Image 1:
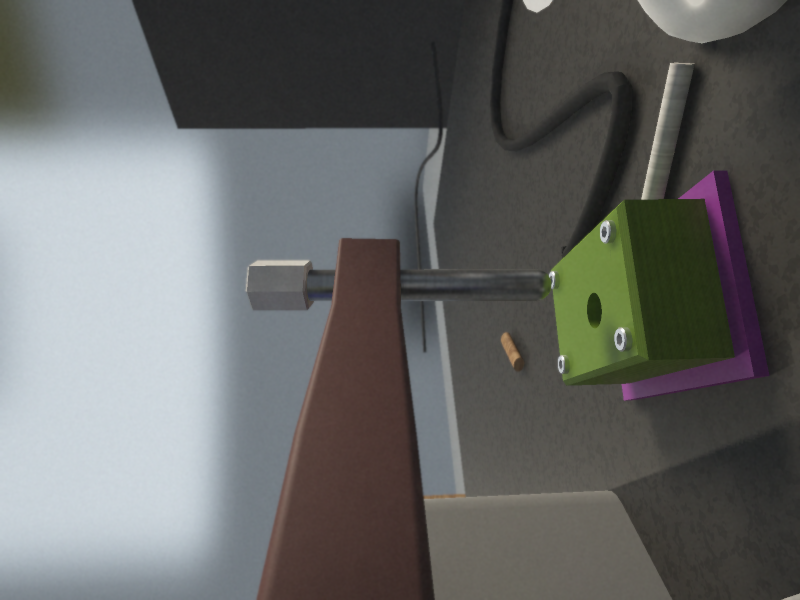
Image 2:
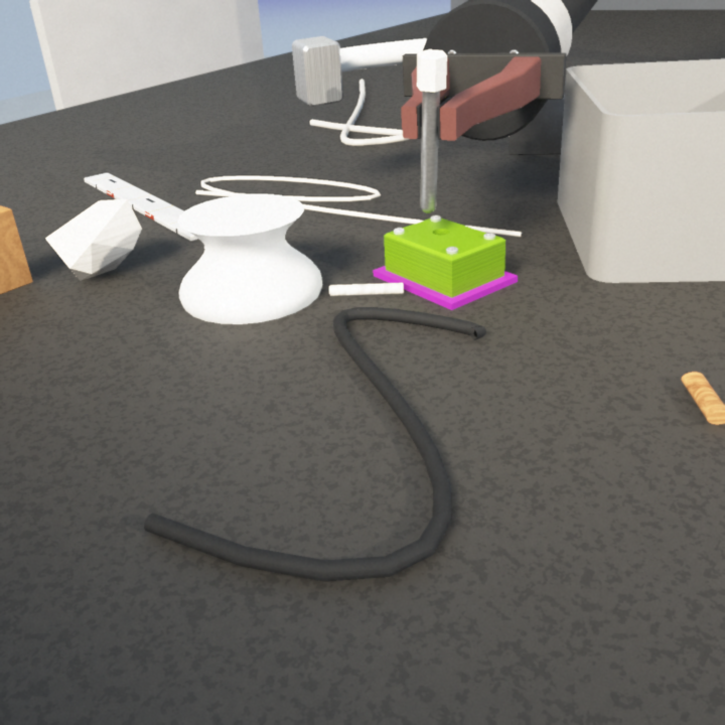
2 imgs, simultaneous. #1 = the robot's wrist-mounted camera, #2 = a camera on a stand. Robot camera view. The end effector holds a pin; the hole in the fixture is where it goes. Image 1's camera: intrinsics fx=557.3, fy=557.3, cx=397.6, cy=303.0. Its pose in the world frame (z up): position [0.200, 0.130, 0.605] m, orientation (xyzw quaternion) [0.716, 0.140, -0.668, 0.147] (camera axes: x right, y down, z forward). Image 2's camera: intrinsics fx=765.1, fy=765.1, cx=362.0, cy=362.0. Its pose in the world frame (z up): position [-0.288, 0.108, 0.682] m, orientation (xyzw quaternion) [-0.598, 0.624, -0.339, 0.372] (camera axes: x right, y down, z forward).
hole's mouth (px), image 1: (594, 310)
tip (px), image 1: (551, 284)
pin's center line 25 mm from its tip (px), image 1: (449, 285)
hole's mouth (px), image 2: (441, 231)
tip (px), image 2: (428, 212)
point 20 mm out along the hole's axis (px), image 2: (440, 192)
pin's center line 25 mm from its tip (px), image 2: (429, 163)
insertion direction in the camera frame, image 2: [0.06, 0.87, 0.49]
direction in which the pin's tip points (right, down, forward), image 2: [0.03, 0.80, 0.60]
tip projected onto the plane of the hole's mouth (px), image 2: (428, 233)
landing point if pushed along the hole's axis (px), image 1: (595, 283)

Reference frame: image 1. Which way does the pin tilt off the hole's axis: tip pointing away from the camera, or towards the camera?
towards

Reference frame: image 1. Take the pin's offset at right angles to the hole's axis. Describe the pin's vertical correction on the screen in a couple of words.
Move it down

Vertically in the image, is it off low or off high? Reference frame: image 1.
High

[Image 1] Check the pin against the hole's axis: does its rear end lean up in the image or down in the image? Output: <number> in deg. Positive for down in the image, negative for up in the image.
-1

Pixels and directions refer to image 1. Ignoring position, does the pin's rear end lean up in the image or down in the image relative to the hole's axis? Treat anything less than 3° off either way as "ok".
ok
